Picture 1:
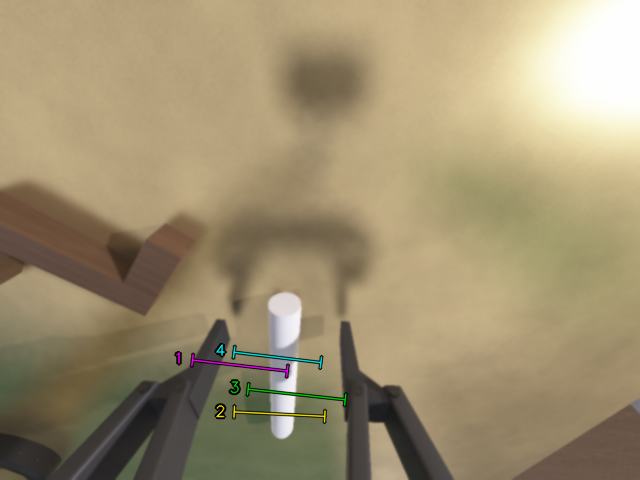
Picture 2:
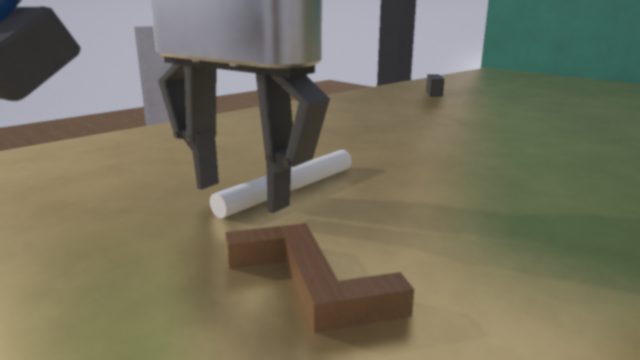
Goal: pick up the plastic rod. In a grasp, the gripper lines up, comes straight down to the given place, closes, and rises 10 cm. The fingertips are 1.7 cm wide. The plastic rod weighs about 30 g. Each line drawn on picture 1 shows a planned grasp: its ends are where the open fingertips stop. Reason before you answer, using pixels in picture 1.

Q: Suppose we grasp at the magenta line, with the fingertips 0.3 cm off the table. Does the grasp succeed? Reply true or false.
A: Open fingertips: (192, 360) and (287, 371)
Way in: a finger hits the plastic rod at (283, 398).
Answer: false
